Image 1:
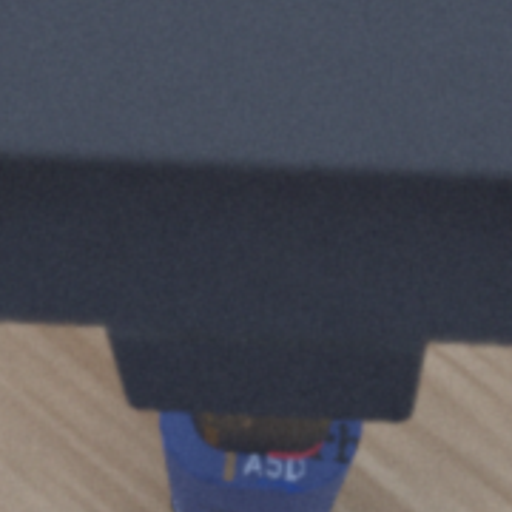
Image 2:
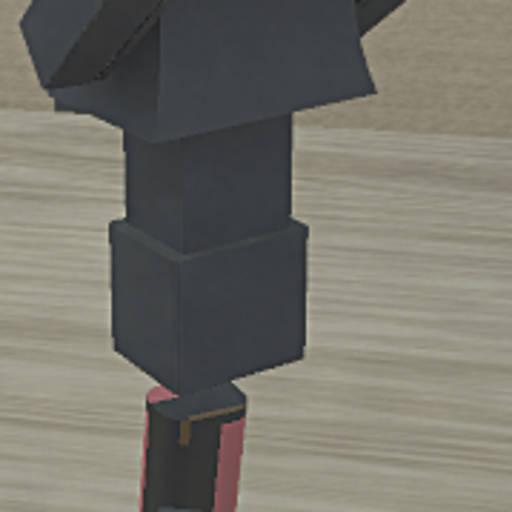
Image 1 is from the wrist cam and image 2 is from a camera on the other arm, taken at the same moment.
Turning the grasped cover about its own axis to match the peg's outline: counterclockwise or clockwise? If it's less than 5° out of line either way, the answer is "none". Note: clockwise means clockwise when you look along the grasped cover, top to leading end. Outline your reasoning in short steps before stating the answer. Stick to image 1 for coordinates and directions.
Across its leading end, its midline runs from [133, 297] to [416, 310]
Matched to the peg, that would run from [134, 288] to [416, 318]
So it's rolled about 3° counterclockwise
So: none

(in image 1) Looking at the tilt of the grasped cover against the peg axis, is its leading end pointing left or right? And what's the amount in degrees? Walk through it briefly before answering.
Leading end at [274, 303]
50 mm back along its center line: [267, 102]
If it were straight, that would be at [292, 157]
The difference has a component of 24.9 px left
At about 13.88 px/mm, that's 24.9 / 13.88 = 1.8 mm
Its top leans asin(1.8 / 50) = 2° that way, so its leading end points right
So: right, 2°

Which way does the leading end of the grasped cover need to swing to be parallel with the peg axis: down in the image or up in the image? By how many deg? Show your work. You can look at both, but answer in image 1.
Leading end at [274, 303]
50 mm back along its center line: [267, 102]
If it were straight, that would be at [292, 157]
The difference has a component of 55.2 px up in the image
At about 13.36 px/mm, that's 55.2 / 13.36 = 4.1 mm
Its top leans asin(4.1 / 50) = 5° that way, so its leading end points down in the image
So: up, 5°

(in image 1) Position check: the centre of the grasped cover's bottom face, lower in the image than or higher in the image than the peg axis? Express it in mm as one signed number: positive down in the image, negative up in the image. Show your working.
Leading end at [274, 303], peg at [274, 307]
Gap along the axis ≈ 10.2 mm
Pushed straight on, it lands at [272, 325]
Its miss has a component of 18.5 px down in the image
Scale that way ≈ 10.09 px/mm
Offset = 18.5 / 10.09 = 1.8 mm
So: +1.8
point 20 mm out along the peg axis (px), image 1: [280, 260]
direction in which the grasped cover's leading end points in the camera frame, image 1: [0.01, 0.45, 0.90]
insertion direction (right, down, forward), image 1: [-0.03, 0.37, 0.93]
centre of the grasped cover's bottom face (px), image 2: [206, 353]
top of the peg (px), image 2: [197, 397]
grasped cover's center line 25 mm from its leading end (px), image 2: [206, 221]
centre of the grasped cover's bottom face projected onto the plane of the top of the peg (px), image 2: [202, 402]

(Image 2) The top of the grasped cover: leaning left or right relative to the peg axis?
left

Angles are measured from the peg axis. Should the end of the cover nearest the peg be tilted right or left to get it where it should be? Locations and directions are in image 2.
left

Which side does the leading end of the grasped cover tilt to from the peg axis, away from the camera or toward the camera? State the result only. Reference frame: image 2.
toward

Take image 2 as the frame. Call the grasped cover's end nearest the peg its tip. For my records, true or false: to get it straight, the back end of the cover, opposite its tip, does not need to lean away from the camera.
True
